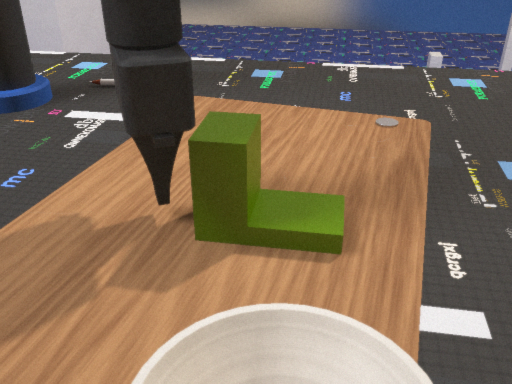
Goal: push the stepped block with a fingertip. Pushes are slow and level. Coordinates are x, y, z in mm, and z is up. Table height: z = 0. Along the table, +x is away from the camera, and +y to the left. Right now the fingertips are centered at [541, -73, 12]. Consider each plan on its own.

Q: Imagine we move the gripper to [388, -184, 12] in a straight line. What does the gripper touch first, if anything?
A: The stepped block

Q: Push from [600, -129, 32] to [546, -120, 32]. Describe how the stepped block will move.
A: It slides, and turns counterclockwise by about 25° (seen from above).

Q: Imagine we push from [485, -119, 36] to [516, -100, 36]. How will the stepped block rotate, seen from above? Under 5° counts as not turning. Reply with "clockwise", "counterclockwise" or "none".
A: clockwise

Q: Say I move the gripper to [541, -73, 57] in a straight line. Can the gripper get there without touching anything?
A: Yes

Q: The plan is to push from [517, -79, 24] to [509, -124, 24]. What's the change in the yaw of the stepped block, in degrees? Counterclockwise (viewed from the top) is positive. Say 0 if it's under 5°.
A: 37

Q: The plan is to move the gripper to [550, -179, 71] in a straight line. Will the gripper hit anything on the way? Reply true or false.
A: true

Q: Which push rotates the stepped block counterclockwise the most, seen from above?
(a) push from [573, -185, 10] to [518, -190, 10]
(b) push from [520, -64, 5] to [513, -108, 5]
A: (b)

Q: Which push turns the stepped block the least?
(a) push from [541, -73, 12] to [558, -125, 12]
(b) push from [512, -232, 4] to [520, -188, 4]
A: (b)
